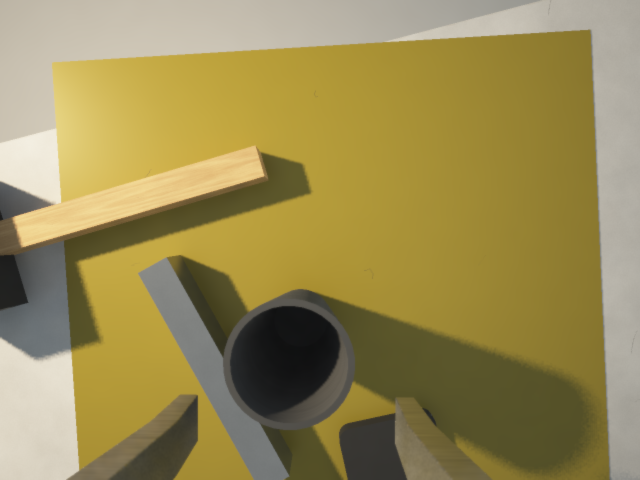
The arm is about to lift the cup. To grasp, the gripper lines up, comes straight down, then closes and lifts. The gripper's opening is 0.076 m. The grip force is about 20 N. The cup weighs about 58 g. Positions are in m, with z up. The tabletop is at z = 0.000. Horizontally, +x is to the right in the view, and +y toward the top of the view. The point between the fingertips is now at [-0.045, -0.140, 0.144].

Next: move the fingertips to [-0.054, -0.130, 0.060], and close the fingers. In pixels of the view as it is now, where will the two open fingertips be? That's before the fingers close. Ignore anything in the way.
[228, 335] and [355, 337]

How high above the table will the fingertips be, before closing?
0.060 m

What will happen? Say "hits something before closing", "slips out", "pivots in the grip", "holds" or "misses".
holds

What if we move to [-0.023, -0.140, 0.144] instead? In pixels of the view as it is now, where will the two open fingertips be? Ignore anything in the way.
[257, 419] and [454, 421]

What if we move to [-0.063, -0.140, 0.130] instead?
[168, 401] and [347, 403]

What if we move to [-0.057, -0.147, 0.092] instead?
[209, 383] and [355, 385]
